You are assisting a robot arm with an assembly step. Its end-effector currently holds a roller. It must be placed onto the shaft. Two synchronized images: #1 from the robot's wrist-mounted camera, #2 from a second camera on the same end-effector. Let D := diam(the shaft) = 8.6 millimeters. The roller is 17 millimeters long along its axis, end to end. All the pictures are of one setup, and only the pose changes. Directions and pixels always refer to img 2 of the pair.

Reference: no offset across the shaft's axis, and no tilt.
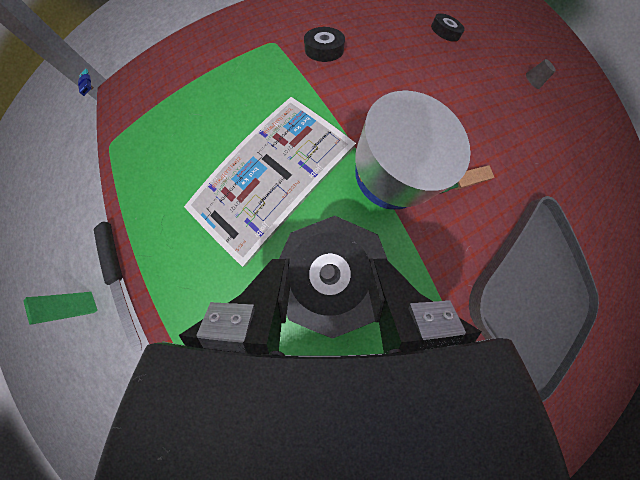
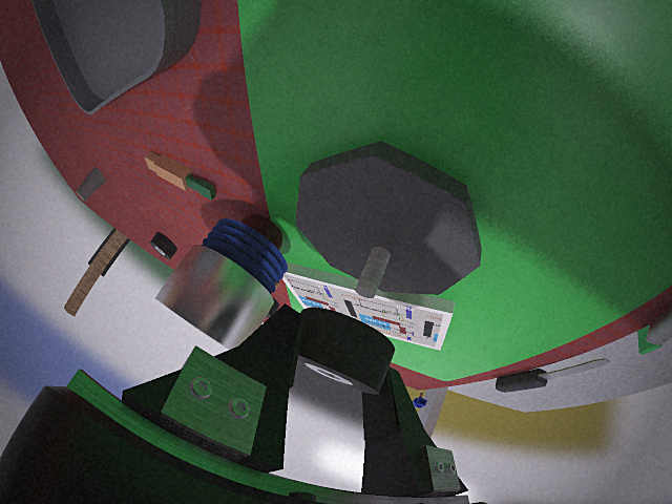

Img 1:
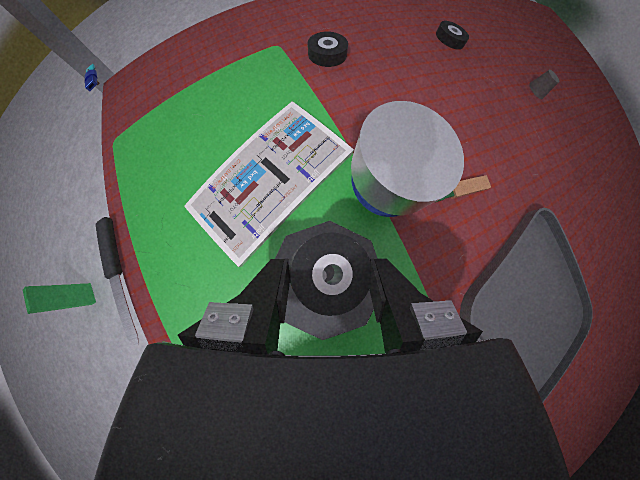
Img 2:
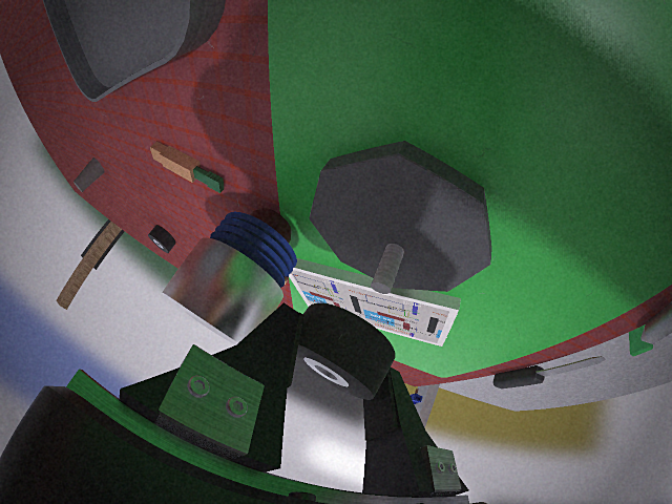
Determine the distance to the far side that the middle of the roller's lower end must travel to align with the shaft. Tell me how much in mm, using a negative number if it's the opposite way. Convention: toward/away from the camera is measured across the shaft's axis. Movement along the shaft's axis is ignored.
-0.6

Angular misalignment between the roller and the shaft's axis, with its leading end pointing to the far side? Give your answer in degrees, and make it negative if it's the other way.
5

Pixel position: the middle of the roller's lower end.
(350, 334)

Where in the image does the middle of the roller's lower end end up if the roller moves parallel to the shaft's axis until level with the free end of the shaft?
(371, 285)

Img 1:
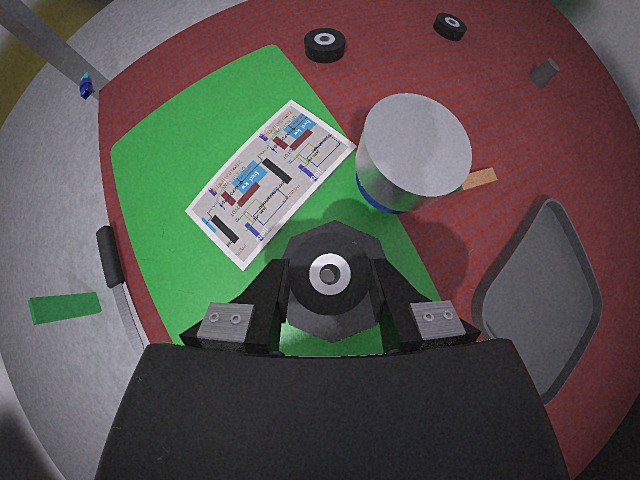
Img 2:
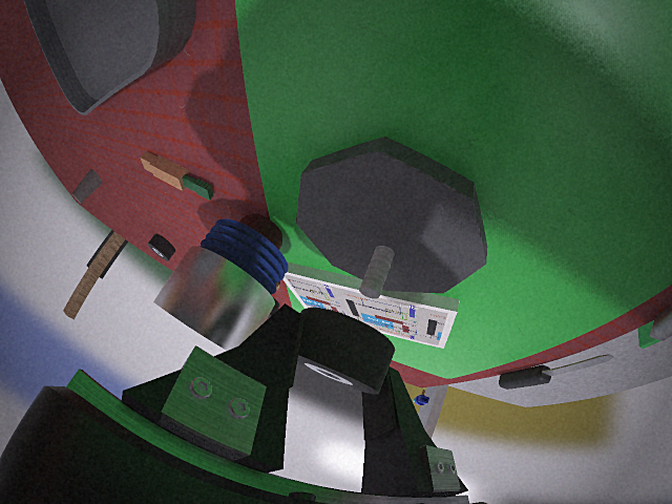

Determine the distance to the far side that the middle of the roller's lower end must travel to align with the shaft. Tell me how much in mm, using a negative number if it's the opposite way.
-2.6

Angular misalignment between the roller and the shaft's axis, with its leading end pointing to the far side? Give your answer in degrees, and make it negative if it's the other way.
0

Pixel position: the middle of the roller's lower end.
(347, 332)

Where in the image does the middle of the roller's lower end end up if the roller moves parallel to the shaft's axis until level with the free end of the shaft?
(363, 293)

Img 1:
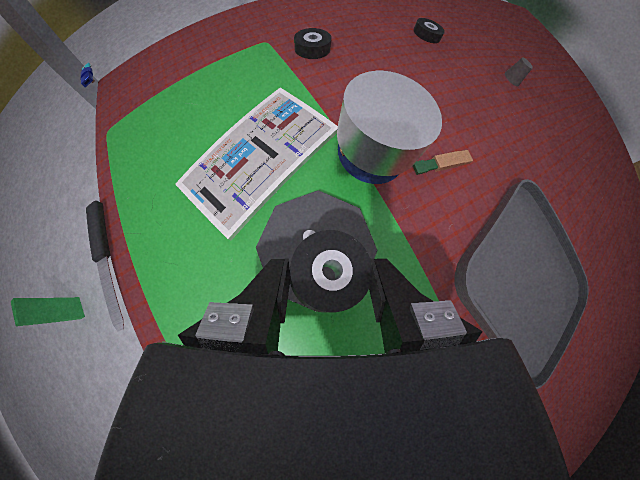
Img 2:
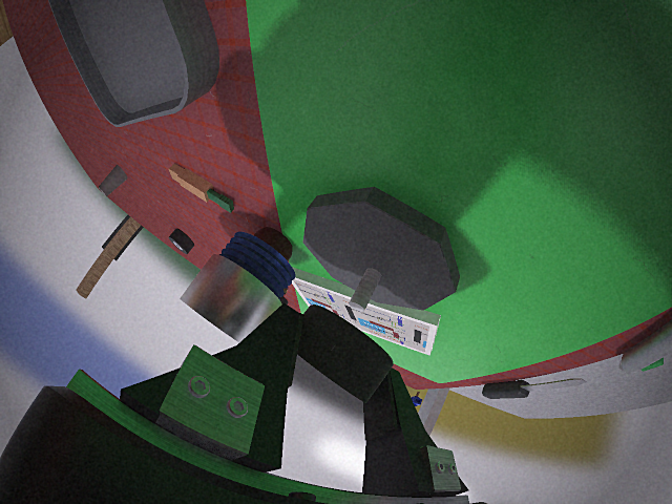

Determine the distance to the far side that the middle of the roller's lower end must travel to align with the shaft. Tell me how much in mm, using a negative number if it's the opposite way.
24.9

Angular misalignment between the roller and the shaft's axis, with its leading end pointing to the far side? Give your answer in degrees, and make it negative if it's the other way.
-5

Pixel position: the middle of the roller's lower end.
(351, 335)

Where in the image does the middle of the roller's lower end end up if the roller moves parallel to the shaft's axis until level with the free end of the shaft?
(373, 292)

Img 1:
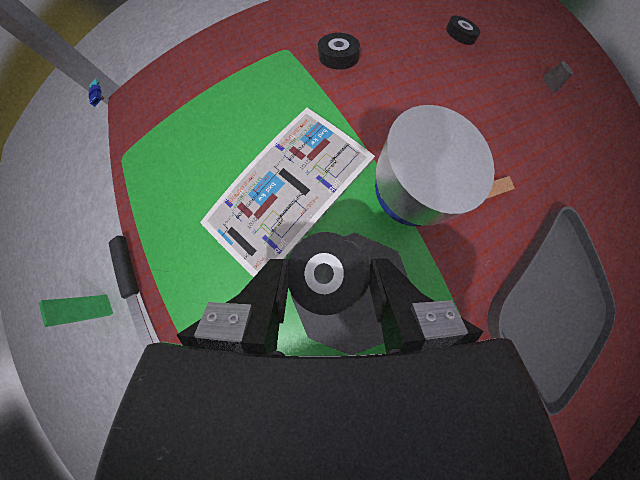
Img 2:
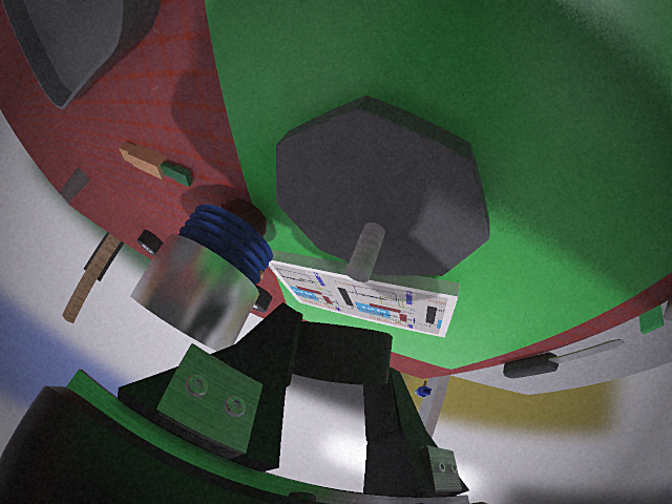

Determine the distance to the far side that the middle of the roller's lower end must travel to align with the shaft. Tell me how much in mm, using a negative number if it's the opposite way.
-13.9

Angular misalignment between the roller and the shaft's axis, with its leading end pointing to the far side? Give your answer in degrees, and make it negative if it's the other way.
-9

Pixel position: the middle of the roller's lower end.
(341, 329)

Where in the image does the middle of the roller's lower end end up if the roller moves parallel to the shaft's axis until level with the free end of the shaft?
(355, 291)

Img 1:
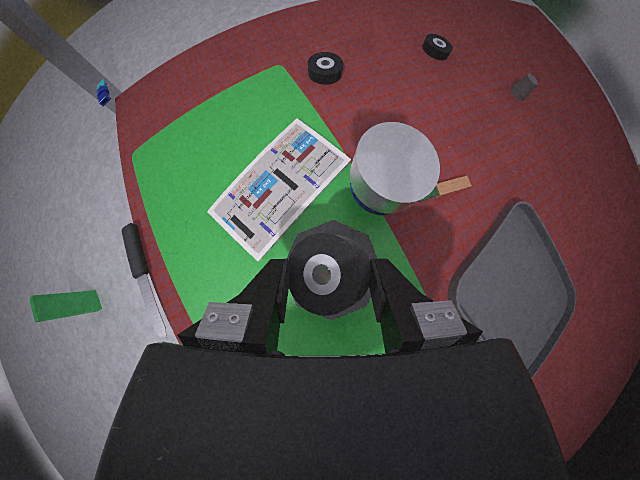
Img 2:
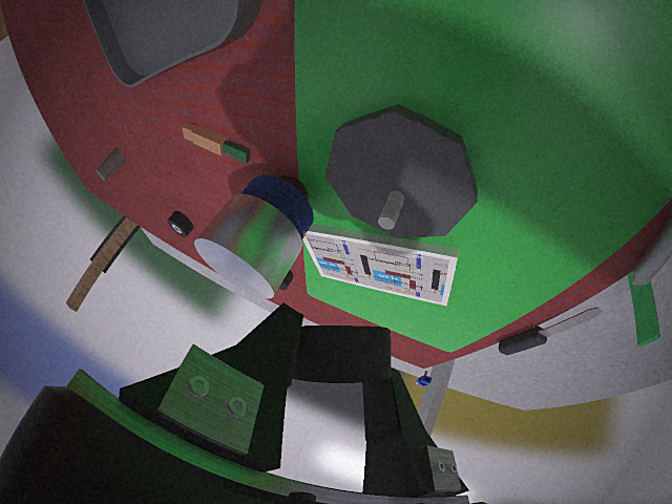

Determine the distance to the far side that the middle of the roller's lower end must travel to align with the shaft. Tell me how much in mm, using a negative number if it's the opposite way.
4.6

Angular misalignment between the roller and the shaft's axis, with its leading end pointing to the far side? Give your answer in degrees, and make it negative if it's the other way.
-12

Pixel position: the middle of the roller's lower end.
(338, 329)

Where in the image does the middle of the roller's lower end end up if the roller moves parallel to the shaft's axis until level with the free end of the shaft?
(387, 217)
